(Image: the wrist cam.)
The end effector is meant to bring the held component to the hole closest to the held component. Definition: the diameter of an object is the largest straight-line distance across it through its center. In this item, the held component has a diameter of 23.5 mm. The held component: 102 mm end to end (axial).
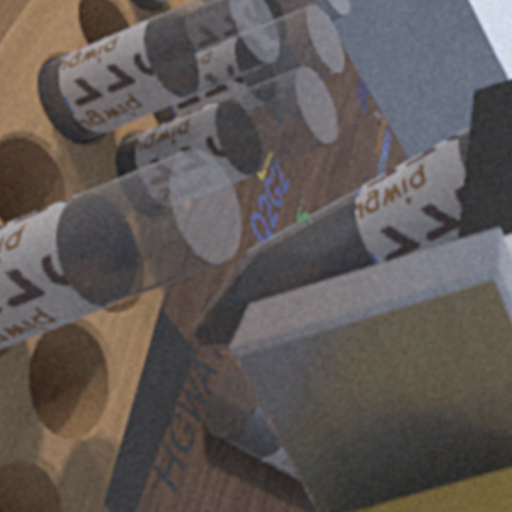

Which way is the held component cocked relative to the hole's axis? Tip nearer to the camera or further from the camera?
Further

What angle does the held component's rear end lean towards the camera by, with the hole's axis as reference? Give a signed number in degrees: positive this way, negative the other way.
4

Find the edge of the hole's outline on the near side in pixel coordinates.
(34, 392)

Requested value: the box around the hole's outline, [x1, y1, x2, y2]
[32, 321, 113, 437]

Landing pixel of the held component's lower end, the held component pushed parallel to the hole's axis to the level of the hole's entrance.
(78, 382)

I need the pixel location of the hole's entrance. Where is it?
(75, 377)

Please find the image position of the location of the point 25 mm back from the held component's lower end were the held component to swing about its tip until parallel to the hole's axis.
(299, 298)

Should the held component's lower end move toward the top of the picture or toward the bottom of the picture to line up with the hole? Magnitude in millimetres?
Up, 1.3 mm

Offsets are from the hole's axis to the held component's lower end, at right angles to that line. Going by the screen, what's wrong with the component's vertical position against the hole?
It's low

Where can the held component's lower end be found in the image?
(200, 335)

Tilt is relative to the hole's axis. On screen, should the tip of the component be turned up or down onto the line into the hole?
up

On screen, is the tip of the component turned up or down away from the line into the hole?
down

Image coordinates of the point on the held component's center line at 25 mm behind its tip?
(290, 287)
